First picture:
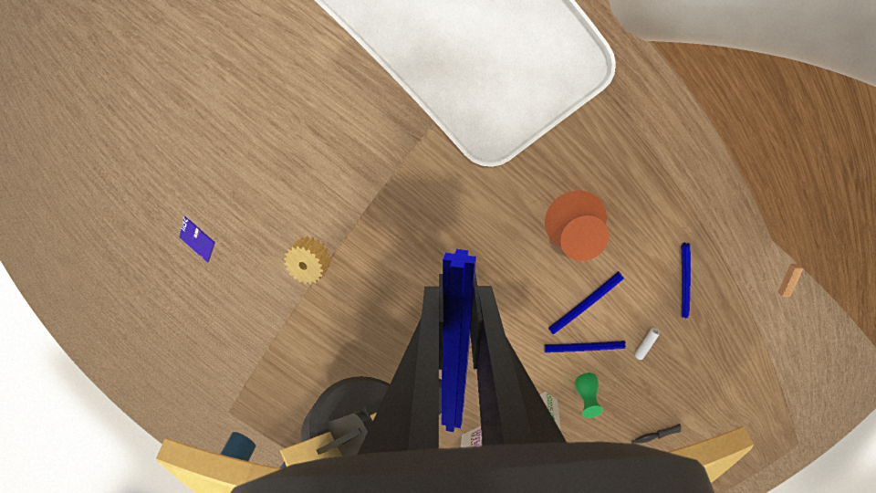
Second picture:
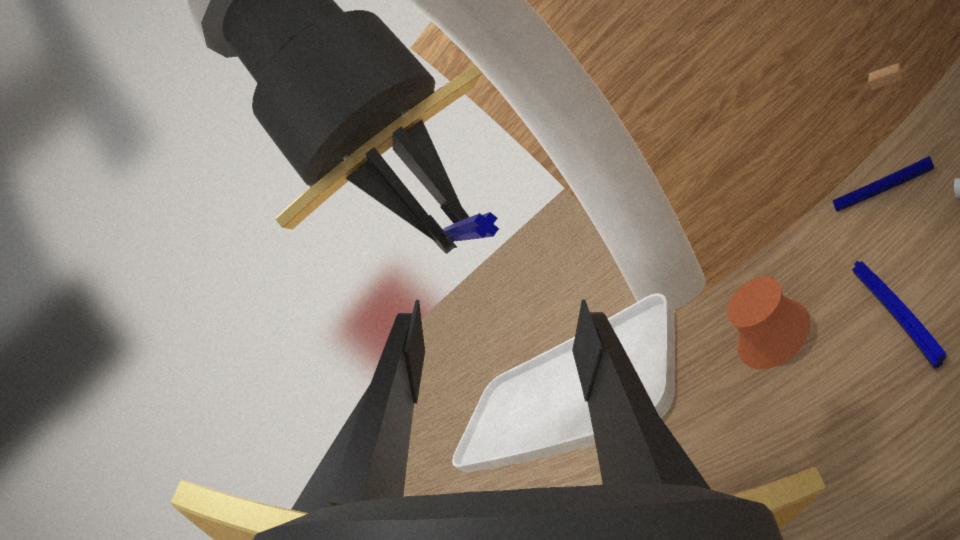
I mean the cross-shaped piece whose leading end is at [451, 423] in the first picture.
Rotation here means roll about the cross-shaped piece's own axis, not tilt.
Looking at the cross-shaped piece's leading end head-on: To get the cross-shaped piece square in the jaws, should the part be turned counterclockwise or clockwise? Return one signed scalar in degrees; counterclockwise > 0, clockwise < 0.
-13.3
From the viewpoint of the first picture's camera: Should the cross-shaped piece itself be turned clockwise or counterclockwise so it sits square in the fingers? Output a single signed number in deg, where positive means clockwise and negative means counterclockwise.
-13.3
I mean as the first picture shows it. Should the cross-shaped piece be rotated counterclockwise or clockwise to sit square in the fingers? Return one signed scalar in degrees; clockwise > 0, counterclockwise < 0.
-13.3
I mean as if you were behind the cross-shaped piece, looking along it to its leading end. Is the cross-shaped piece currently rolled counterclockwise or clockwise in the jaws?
Clockwise
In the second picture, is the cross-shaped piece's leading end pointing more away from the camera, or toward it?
Toward
